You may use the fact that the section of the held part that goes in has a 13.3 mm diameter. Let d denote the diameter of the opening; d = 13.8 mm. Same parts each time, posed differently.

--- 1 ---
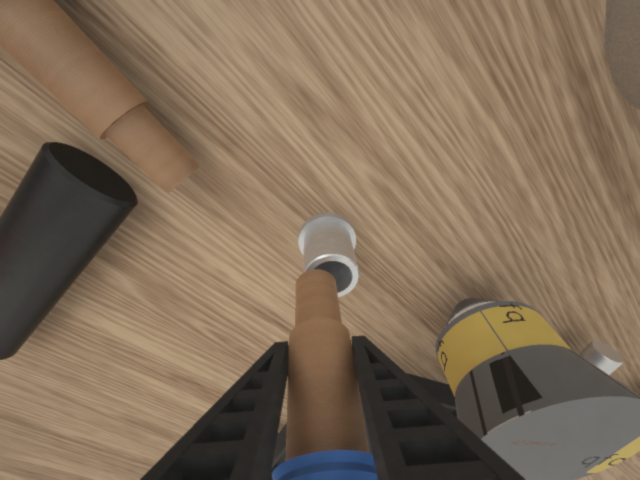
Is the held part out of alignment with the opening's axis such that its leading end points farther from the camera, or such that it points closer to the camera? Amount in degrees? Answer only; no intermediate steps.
Closer, 5°
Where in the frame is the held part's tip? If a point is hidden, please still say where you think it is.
(315, 283)
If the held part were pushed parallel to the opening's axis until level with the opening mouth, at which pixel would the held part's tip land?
(315, 282)
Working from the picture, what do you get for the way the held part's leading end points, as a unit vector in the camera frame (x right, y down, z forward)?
[-0.07, -0.60, 0.80]

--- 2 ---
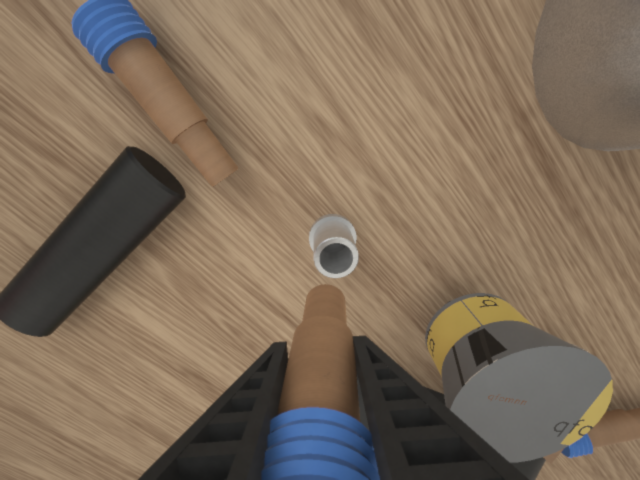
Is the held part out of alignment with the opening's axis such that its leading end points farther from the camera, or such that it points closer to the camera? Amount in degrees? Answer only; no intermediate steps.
Farther, 2°
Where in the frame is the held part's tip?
(325, 300)
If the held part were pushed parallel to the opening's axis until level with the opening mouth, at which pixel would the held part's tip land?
(323, 269)
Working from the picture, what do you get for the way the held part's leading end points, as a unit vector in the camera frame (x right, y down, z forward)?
[0.04, -0.36, 0.93]

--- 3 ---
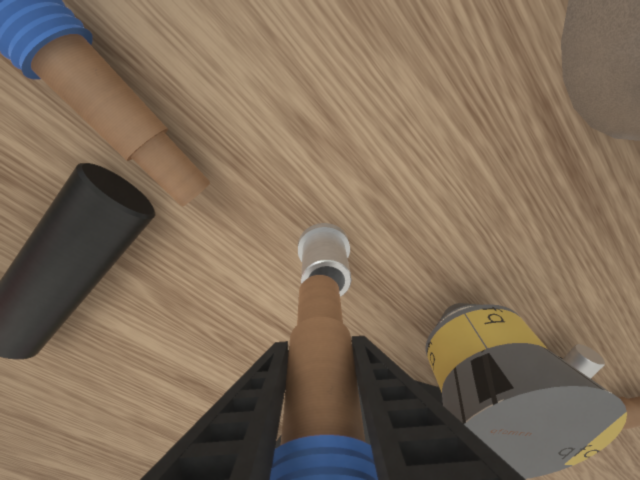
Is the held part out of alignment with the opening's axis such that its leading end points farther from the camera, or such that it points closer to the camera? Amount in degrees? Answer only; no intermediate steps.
0°
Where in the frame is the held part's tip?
(319, 290)
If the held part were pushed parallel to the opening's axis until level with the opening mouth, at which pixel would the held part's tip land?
(318, 274)
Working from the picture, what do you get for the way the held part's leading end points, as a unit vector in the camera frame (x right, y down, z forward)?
[-0.03, -0.51, 0.86]

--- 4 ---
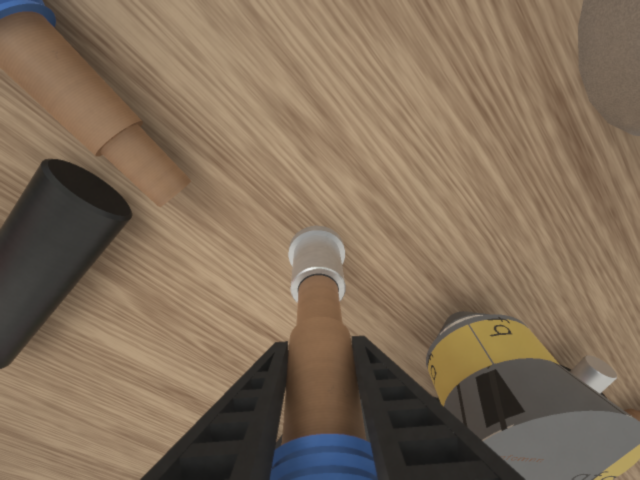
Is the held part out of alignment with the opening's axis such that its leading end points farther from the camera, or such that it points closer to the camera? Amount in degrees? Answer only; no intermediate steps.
0°
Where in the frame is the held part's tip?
(318, 290)
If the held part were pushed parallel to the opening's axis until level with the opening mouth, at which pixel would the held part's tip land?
(318, 290)
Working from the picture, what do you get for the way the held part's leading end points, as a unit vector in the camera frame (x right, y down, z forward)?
[-0.04, -0.50, 0.86]

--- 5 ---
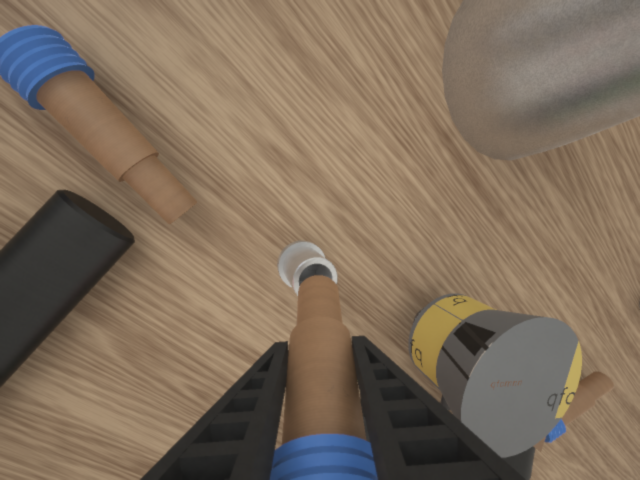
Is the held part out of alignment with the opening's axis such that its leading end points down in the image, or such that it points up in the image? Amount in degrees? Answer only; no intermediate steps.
Up, 18°
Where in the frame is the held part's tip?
(318, 290)
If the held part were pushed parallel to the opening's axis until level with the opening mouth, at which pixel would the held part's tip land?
(305, 276)
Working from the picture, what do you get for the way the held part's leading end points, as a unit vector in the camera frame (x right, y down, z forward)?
[-0.04, -0.50, 0.86]

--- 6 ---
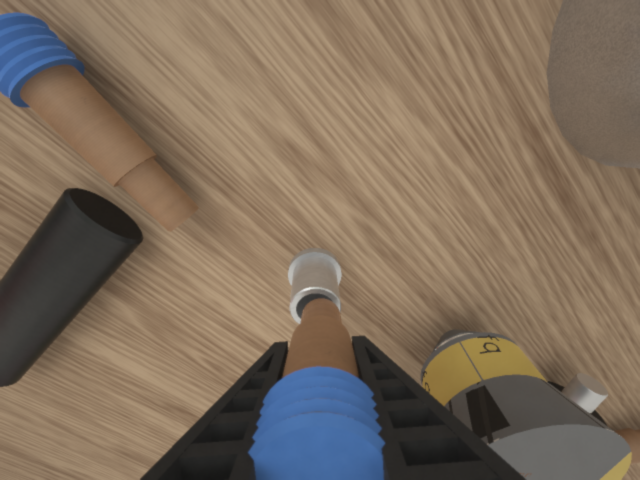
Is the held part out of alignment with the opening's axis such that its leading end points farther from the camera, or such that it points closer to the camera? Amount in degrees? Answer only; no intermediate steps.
Farther, 19°
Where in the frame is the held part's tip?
(321, 316)
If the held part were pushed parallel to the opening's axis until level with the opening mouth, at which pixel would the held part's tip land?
(320, 308)
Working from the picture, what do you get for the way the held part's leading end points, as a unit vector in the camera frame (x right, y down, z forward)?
[0.00, -0.13, 0.99]

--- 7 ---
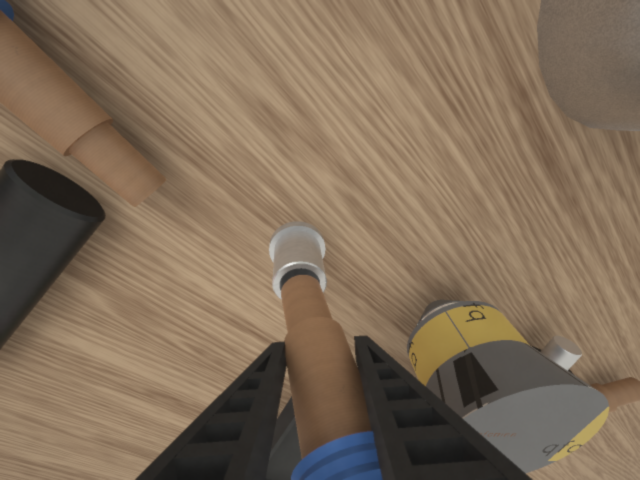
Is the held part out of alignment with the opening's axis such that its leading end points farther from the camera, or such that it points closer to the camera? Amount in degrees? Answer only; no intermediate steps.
Closer, 1°
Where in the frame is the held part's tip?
(300, 290)
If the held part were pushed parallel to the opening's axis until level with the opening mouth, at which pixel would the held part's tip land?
(300, 284)
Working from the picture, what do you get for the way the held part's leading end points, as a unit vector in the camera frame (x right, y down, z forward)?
[-0.23, -0.52, 0.82]

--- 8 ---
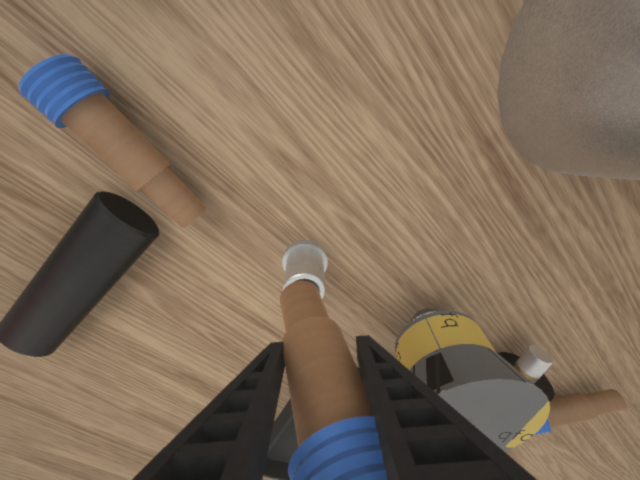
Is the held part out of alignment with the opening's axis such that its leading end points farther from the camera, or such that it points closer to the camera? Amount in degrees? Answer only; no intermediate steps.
Farther, 5°
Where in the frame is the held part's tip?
(299, 296)
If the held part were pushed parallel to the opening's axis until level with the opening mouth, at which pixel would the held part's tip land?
(301, 257)
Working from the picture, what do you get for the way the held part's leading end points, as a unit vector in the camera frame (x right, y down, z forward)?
[-0.24, -0.42, 0.87]
